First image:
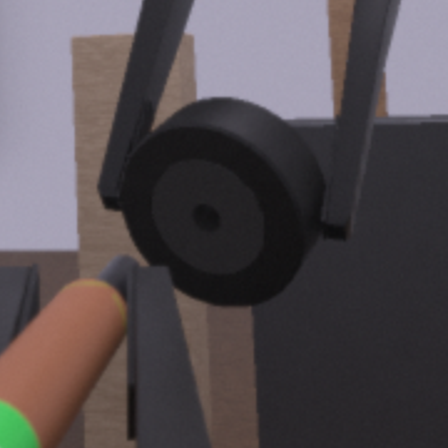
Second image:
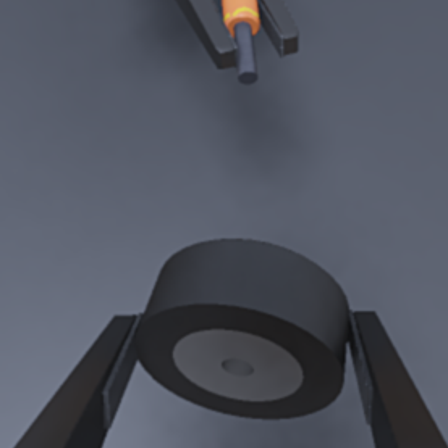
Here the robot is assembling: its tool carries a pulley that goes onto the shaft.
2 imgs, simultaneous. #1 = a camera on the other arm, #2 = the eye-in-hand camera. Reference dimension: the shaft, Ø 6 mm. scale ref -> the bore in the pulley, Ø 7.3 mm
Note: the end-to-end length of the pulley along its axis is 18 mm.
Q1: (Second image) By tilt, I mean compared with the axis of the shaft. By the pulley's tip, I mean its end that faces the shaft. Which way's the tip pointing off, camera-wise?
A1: Away from the camera.
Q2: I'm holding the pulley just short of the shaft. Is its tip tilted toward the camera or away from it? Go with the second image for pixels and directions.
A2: Away from the camera.
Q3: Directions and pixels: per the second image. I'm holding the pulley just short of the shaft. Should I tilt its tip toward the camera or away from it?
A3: Toward the camera.
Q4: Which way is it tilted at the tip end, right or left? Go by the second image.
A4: right
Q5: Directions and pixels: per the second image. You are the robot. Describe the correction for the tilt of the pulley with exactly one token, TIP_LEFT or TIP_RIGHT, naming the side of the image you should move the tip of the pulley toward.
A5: TIP_LEFT
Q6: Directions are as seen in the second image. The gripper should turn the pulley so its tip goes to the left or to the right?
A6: So the tip goes to the left.
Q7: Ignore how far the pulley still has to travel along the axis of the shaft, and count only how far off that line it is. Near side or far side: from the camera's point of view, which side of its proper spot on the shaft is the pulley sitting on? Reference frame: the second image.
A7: Far side
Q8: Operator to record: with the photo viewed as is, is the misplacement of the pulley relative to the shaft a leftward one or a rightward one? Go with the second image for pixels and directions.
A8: Leftward
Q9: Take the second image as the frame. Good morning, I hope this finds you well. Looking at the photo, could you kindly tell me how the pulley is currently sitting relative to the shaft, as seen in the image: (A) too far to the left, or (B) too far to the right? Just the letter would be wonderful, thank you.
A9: A
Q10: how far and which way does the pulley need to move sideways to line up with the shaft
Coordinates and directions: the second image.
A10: 4.7 mm right
